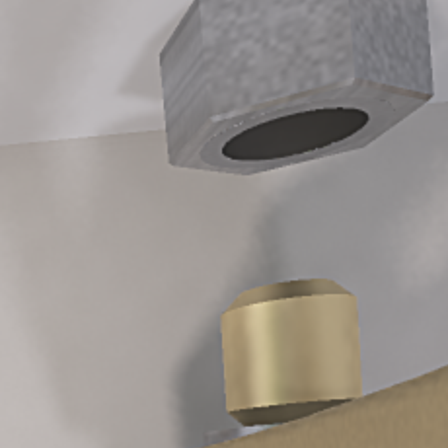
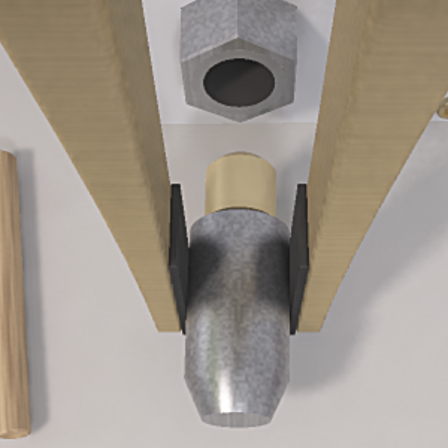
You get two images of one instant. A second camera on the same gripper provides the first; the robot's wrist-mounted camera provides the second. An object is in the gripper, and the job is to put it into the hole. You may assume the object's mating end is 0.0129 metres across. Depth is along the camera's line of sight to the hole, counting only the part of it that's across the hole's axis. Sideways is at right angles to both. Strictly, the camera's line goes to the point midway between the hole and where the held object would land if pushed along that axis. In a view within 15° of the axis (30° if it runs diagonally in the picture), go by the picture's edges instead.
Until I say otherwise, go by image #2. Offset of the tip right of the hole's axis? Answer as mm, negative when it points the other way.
0.4
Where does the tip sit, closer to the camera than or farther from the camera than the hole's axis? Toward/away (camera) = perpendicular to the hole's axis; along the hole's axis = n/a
farther
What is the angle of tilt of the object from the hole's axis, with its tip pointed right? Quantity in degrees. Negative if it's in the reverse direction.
1
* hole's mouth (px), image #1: (293, 135)
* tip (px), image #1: (285, 289)
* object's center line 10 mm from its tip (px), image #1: (291, 386)
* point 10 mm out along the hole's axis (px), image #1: (301, 239)
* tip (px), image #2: (241, 165)
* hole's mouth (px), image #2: (239, 83)
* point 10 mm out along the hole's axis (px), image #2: (239, 131)
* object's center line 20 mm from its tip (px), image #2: (239, 265)
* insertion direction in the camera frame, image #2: [0.00, -0.96, 0.27]
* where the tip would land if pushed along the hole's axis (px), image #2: (241, 101)
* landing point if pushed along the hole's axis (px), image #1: (274, 154)
